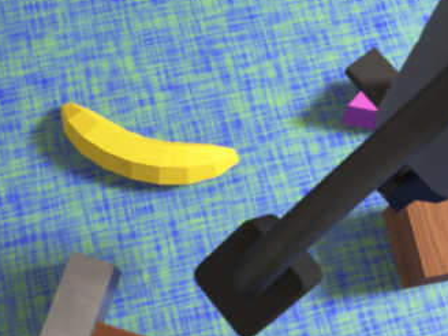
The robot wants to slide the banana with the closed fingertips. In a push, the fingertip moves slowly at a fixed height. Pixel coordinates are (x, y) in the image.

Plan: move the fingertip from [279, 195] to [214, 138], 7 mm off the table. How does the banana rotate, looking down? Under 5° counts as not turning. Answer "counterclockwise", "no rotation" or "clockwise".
counterclockwise
